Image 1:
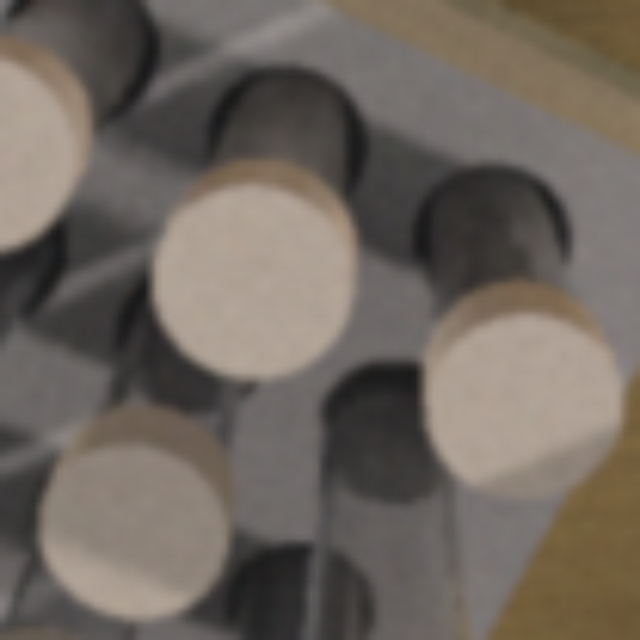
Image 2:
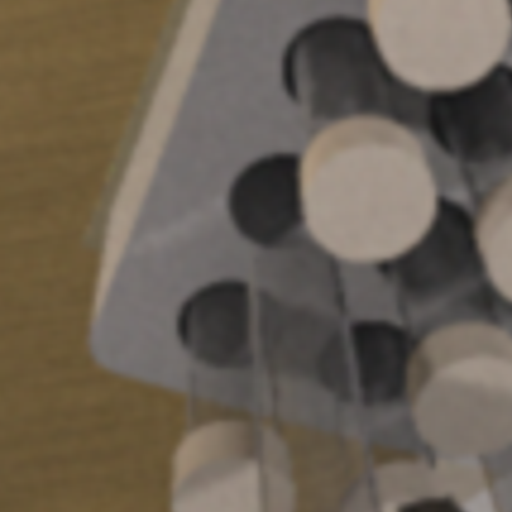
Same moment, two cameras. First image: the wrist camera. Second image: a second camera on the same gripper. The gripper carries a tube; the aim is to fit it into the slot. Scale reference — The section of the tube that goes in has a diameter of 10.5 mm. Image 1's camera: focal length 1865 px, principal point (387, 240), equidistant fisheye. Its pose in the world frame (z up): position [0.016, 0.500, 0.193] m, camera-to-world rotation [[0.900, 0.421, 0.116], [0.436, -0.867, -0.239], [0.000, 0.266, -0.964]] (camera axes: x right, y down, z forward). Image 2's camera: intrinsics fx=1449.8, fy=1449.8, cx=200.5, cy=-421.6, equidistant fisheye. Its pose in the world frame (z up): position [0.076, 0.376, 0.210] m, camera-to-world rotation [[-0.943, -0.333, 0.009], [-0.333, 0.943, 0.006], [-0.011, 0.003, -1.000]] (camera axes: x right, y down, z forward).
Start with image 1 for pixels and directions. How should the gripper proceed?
Shift the tube 0.36 cm away from the camera. Then slide it straight in.
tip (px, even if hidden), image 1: (387, 450)
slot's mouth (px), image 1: (392, 432)
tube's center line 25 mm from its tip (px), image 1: (387, 587)
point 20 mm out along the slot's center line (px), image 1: (393, 526)
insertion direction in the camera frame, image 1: [0.00, -0.27, 0.96]
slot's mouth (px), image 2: (282, 202)
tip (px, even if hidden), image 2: (294, 273)
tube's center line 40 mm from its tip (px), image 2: (314, 463)
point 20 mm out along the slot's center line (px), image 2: (290, 274)
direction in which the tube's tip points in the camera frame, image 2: [0.01, 0.00, 1.00]
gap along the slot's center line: 1.30 cm
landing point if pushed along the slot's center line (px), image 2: (289, 226)
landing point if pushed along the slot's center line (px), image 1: (387, 394)
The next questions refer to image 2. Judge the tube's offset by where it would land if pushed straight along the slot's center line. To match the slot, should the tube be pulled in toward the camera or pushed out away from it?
Pulled in
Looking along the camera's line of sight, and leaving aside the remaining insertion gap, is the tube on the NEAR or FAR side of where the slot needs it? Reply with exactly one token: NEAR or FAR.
FAR
